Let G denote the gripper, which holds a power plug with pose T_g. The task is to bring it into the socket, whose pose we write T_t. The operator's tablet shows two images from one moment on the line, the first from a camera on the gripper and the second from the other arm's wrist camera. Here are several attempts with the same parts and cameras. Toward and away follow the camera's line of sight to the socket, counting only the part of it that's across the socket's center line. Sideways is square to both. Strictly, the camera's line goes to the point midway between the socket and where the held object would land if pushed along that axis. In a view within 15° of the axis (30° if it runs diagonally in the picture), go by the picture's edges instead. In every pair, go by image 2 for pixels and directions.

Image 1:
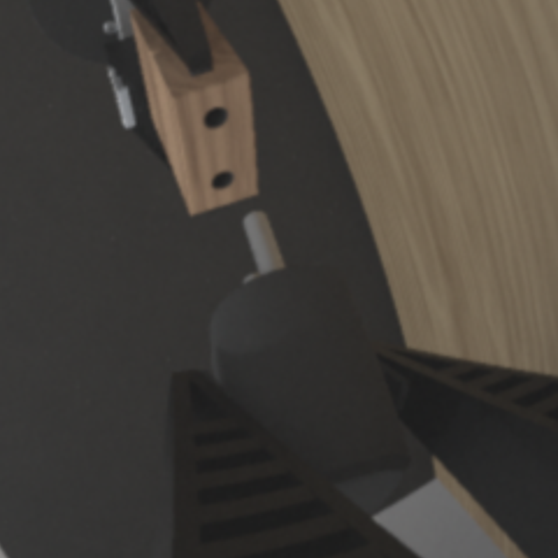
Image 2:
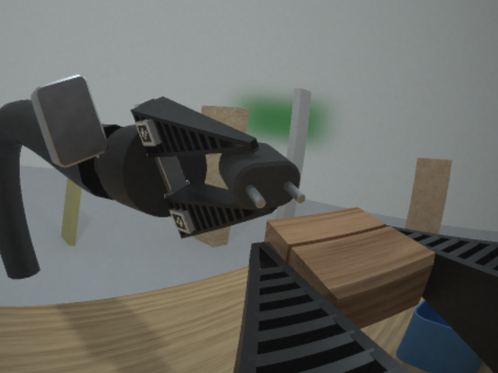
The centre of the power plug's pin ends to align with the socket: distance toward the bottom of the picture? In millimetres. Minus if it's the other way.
2.2
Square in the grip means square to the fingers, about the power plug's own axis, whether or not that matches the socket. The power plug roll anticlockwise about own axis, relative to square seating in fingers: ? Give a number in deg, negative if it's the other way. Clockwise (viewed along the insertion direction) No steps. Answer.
20.3
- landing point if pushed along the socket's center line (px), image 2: (314, 229)

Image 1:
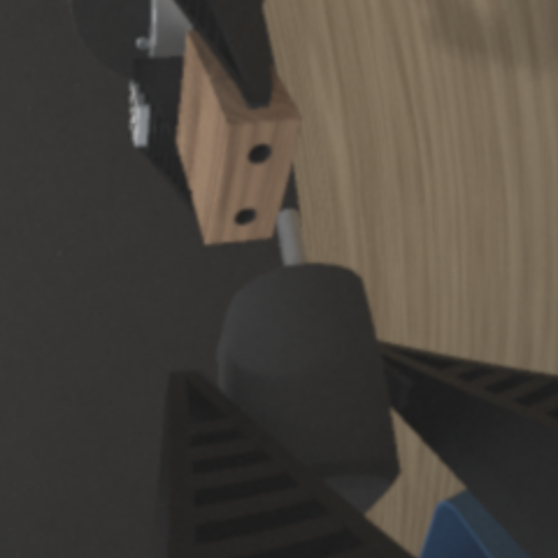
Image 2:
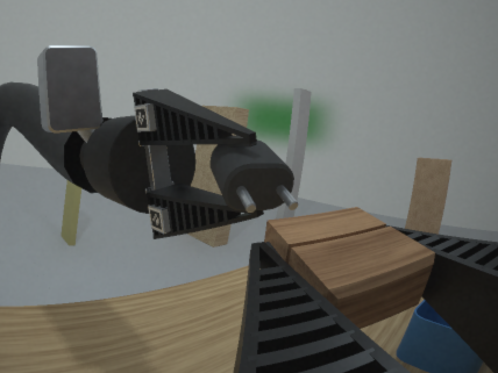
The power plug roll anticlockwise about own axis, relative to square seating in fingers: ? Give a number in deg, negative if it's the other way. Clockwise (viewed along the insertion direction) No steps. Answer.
11.3
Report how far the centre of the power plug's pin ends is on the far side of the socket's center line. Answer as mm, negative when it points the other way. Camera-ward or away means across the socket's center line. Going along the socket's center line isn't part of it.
-5.3
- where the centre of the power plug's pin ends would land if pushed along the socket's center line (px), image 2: (298, 232)

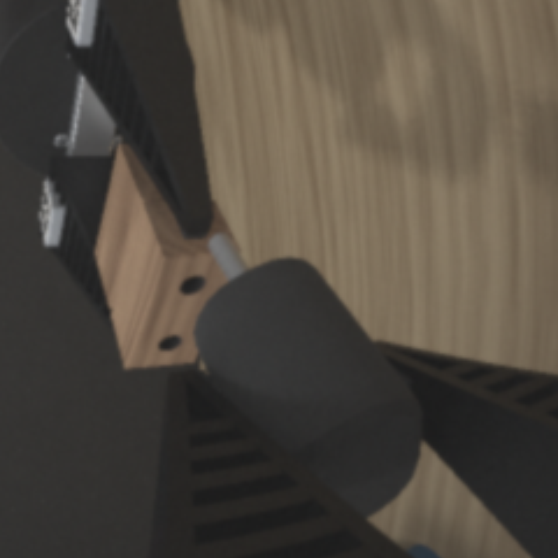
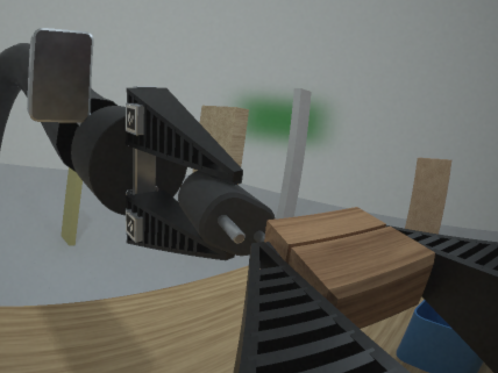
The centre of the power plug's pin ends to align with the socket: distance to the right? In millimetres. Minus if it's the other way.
15.6
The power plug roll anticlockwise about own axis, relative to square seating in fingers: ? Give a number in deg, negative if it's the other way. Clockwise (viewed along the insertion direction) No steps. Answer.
29.9
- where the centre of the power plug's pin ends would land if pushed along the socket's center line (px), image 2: (264, 253)

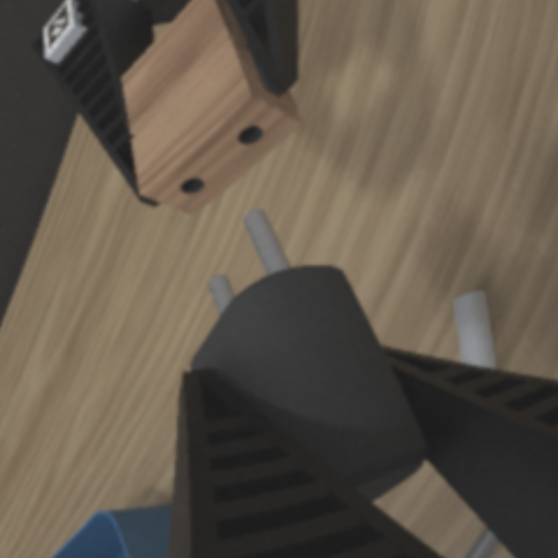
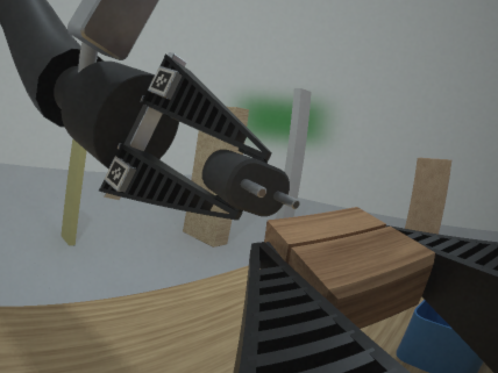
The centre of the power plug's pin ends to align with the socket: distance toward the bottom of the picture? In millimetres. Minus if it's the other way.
2.5
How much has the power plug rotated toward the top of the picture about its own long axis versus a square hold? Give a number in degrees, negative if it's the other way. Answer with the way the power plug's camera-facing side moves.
-1.7
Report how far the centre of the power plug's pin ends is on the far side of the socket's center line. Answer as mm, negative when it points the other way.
-4.6
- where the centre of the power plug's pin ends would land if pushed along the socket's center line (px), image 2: (308, 224)

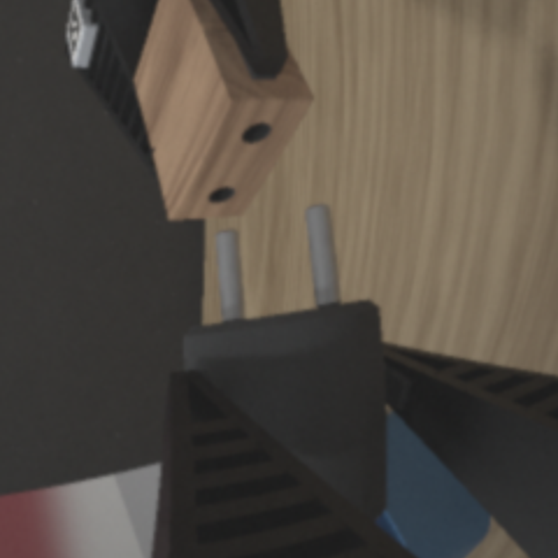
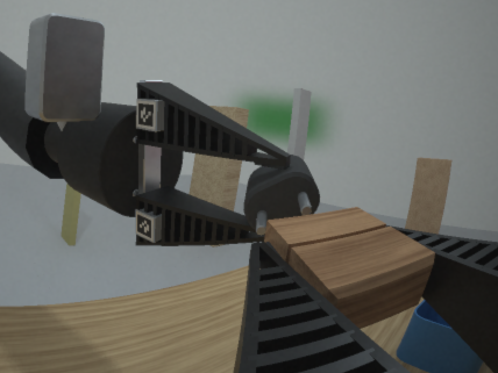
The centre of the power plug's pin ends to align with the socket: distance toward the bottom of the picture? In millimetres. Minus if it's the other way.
-3.0
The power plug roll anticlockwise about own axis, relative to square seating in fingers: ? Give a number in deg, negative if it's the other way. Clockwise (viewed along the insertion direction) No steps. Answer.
-29.1
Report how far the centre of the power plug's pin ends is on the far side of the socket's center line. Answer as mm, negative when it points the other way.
-2.9
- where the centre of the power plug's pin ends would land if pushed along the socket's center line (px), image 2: (300, 238)
